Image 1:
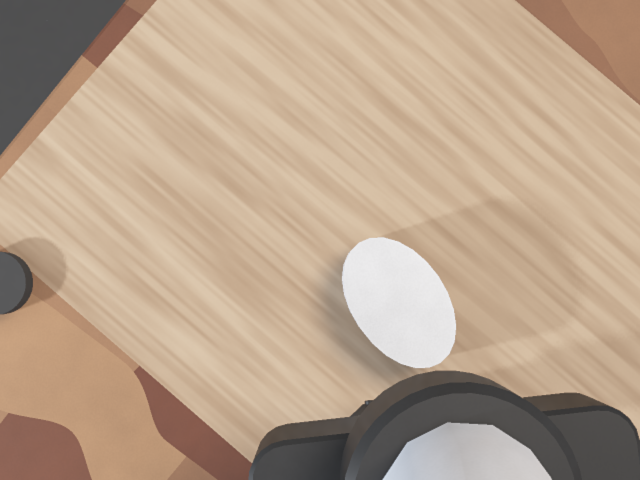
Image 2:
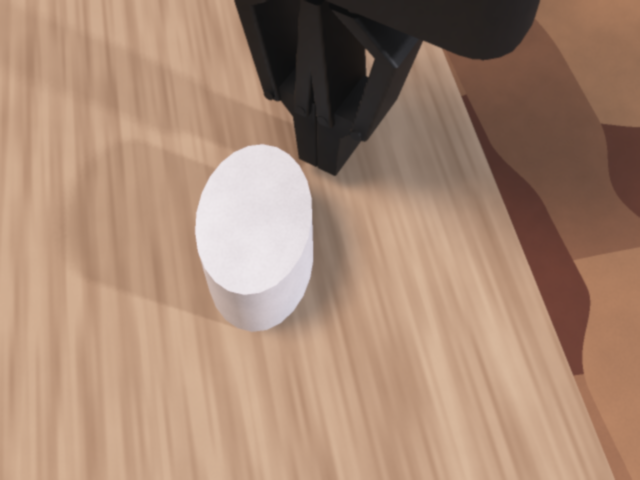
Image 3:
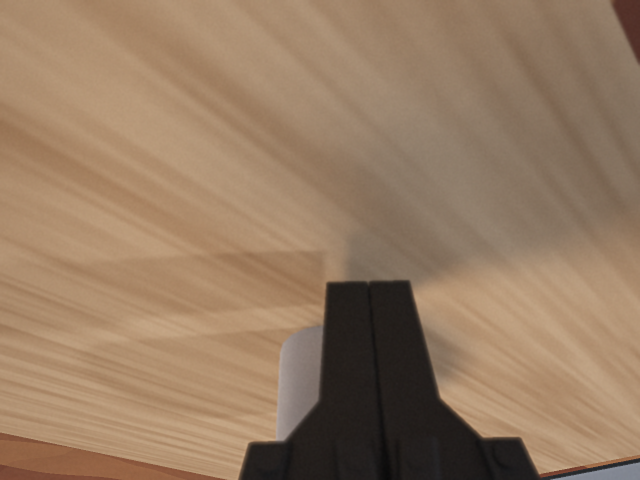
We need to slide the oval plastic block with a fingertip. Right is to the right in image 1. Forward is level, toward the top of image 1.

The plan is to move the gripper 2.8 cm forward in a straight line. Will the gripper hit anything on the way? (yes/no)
yes
